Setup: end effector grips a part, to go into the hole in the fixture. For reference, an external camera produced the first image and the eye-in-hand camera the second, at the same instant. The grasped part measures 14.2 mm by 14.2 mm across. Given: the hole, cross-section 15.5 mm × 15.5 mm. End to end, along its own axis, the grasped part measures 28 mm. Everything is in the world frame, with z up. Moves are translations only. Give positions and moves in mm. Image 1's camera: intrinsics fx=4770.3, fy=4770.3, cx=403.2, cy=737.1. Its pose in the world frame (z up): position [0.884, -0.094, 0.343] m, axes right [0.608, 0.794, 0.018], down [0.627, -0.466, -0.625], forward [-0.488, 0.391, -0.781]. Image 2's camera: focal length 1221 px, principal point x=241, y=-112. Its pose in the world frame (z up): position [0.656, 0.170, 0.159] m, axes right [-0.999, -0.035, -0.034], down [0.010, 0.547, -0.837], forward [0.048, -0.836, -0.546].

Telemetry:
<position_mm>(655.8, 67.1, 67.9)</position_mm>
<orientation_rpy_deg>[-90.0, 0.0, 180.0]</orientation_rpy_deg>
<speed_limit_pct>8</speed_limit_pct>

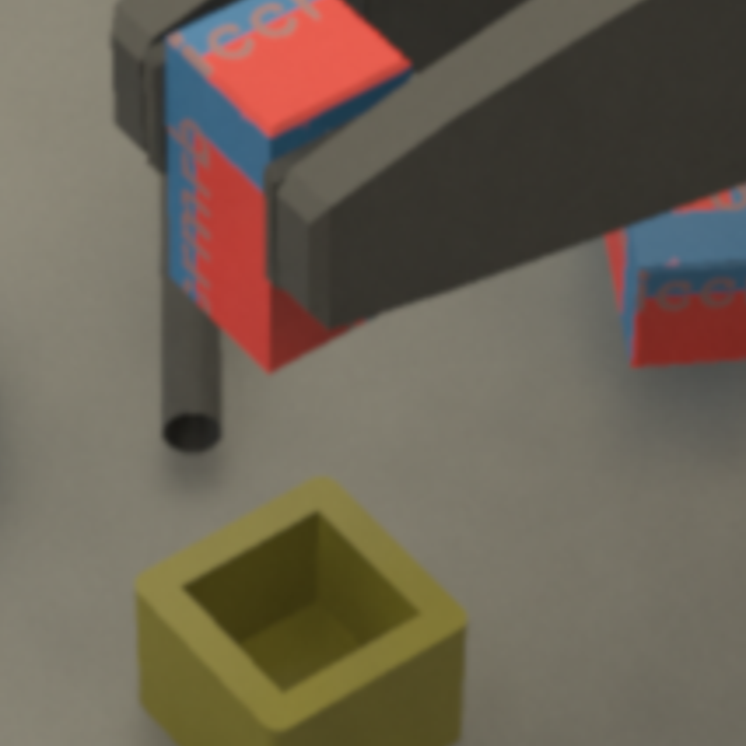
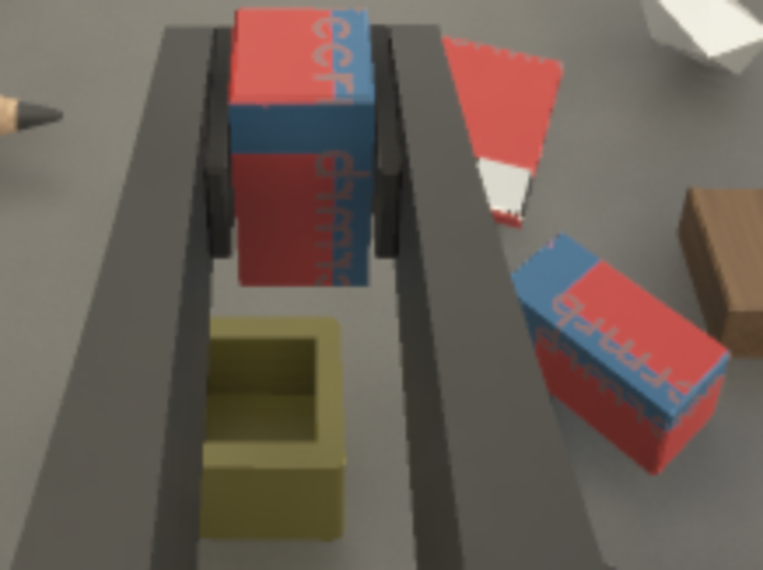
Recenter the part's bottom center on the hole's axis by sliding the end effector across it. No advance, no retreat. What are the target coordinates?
(661.9, 64.1, 67.9)
